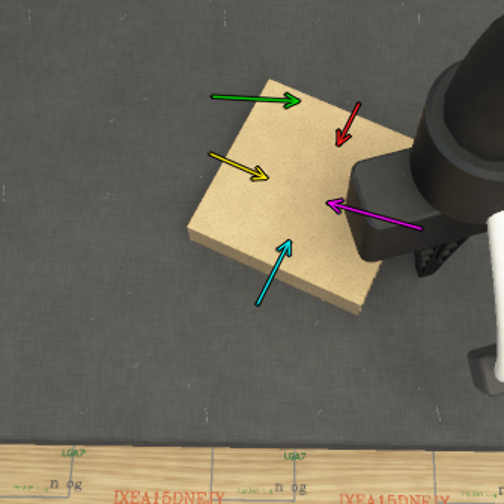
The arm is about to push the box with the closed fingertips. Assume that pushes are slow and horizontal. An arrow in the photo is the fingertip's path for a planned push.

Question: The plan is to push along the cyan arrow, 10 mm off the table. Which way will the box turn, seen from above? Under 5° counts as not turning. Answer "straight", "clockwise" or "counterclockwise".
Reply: straight
